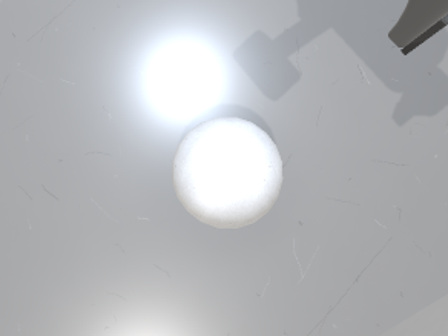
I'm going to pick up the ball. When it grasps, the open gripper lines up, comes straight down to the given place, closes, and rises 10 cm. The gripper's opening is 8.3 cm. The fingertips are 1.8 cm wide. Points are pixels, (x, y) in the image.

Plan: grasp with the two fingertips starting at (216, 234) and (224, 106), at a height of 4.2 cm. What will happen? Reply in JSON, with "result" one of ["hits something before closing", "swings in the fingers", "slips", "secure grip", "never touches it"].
{"result": "secure grip"}
